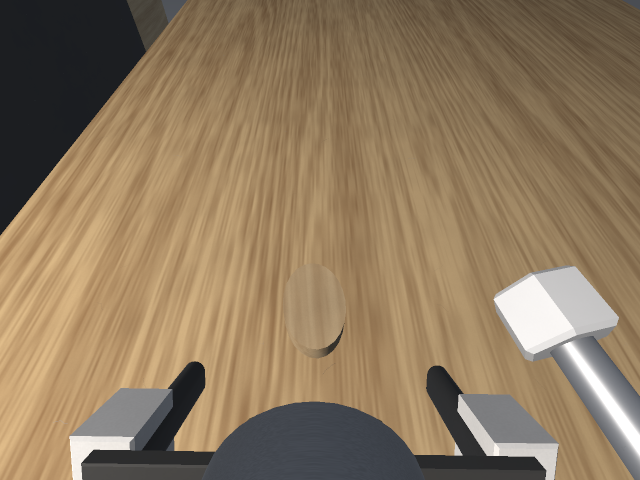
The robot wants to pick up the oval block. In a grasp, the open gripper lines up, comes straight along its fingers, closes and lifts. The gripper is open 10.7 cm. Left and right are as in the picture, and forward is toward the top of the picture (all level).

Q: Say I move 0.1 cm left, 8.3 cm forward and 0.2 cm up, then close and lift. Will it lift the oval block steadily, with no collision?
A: No

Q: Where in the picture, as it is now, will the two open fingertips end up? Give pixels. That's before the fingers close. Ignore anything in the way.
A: [232, 240] and [398, 243]

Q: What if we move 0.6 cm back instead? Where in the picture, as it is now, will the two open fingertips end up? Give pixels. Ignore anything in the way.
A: [202, 390] and [428, 393]

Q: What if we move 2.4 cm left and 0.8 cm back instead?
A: [150, 393] and [378, 397]

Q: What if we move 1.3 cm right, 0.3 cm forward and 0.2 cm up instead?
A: [233, 369] and [452, 373]

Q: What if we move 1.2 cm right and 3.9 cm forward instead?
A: [241, 304] and [432, 308]
